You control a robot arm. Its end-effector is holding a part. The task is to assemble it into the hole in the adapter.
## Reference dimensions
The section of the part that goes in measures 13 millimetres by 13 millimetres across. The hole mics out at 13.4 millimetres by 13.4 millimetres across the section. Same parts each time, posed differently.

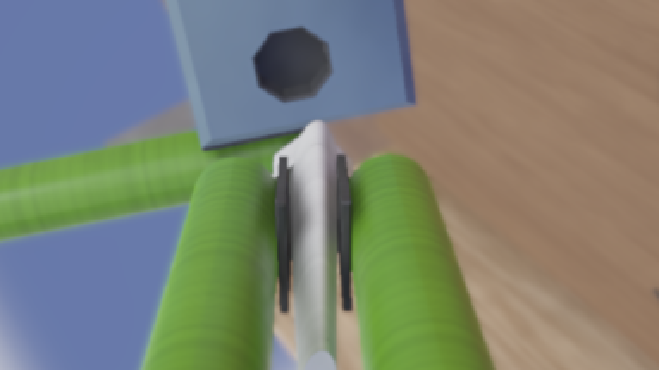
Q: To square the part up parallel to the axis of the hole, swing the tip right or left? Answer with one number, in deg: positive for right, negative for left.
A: -7
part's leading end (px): [312, 162]
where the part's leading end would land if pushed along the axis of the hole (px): [296, 94]

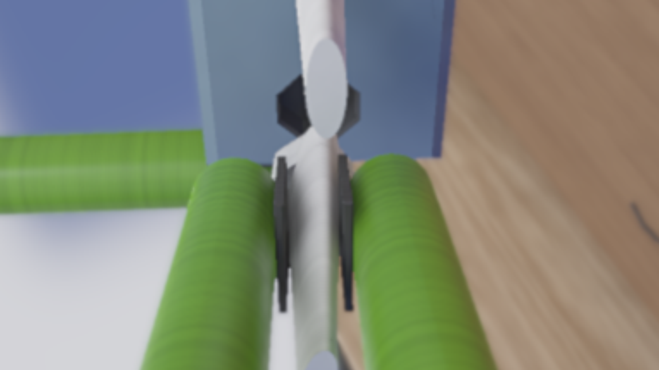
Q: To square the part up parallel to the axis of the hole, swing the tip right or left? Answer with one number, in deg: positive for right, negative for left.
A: -1
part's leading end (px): [312, 162]
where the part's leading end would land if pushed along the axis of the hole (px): [310, 120]

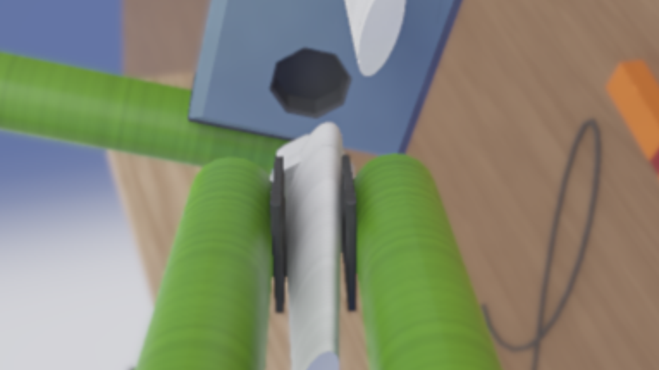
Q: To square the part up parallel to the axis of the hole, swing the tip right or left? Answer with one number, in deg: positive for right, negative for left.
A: 0
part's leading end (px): [312, 162]
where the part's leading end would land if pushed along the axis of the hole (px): [310, 83]

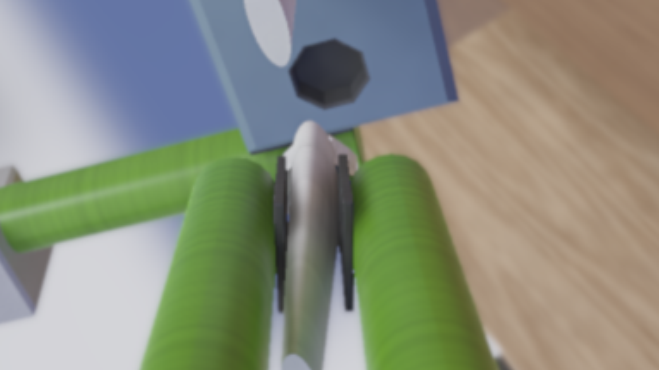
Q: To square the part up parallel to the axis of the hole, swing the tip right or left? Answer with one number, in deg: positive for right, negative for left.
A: -4
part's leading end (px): [320, 162]
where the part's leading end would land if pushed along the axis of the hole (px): [317, 73]
